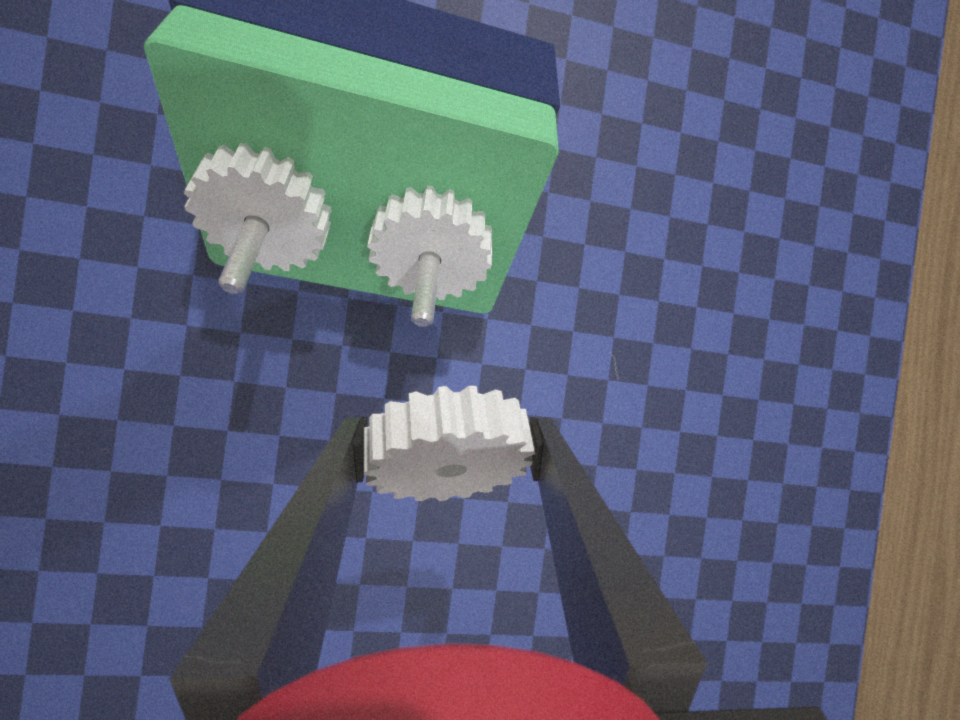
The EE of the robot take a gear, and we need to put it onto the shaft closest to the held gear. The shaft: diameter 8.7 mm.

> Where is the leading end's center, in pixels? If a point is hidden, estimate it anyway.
(447, 429)
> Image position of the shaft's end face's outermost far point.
(421, 326)
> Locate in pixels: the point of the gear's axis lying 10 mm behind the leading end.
(450, 457)
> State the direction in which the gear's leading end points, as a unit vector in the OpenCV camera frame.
[-0.13, -0.82, 0.56]
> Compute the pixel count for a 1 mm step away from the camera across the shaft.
1.6
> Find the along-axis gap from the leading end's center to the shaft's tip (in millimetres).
46.7 mm
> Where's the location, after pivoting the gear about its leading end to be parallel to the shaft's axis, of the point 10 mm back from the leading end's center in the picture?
(444, 458)
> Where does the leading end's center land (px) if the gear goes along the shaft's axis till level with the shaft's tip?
(456, 315)
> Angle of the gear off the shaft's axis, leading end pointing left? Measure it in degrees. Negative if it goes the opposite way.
9
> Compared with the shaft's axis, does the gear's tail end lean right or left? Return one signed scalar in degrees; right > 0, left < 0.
9
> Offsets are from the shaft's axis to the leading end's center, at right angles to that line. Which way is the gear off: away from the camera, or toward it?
toward
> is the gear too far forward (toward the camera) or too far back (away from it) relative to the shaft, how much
too far forward, 7.0 mm
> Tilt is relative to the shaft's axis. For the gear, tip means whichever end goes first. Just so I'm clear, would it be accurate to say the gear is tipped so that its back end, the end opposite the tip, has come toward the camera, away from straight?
Yes
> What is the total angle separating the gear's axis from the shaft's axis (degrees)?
10°
